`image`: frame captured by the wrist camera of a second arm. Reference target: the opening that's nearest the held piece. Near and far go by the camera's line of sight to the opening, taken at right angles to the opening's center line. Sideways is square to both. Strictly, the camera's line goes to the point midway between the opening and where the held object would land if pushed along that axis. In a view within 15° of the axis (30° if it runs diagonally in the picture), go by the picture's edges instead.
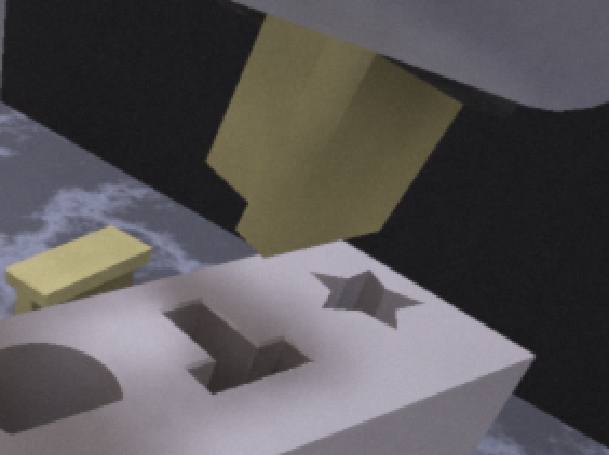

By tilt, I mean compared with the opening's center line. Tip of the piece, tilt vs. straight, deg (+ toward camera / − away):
-6°
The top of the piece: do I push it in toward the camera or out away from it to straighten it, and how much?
Out away from the camera, 6 degrees
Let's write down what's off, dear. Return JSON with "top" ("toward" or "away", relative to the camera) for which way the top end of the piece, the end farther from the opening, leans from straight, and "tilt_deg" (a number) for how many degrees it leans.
{"top": "toward", "tilt_deg": 6}
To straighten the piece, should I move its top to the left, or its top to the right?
Top to the left
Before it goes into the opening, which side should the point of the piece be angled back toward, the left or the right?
It should be angled back toward the right.
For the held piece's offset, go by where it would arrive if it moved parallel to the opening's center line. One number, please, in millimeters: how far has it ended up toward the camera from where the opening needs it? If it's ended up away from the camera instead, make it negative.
+7.8 mm
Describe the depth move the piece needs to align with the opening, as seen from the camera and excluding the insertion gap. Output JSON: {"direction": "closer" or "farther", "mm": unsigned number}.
{"direction": "farther", "mm": 7.8}
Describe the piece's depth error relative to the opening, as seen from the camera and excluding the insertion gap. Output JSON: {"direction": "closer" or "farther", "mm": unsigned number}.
{"direction": "closer", "mm": 7.8}
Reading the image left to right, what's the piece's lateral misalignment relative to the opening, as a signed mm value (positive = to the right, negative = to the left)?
+2.0 mm
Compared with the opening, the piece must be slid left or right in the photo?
Left
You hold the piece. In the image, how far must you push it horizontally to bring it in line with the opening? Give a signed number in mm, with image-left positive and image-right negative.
+2.0 mm
